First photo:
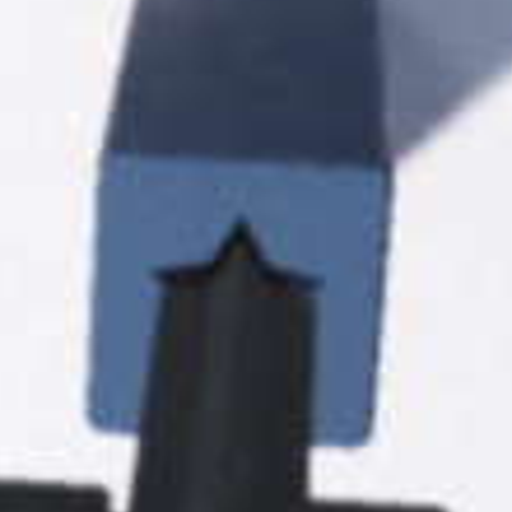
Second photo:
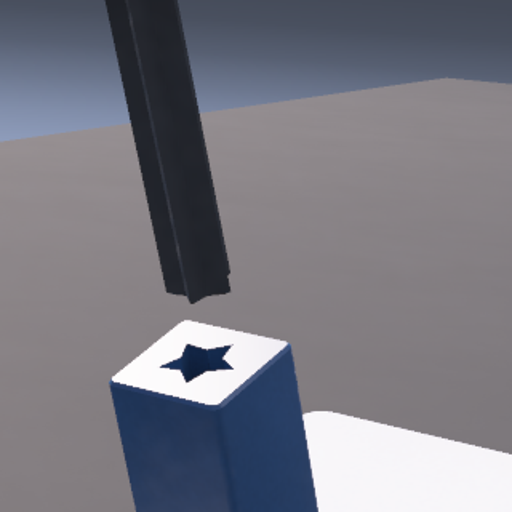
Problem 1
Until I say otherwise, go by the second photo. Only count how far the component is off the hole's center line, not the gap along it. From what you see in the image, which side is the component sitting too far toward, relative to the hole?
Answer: The right
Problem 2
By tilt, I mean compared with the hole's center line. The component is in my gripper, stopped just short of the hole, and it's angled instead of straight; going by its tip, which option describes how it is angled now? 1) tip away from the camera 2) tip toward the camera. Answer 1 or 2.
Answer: 2
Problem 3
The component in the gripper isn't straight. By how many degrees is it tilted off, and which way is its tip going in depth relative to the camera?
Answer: 2°, tip toward the camera
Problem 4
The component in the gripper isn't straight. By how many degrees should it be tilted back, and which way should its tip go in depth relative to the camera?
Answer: 2°, tip away from the camera
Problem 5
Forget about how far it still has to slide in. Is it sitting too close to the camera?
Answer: Yes
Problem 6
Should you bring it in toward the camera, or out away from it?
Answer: Out away from it
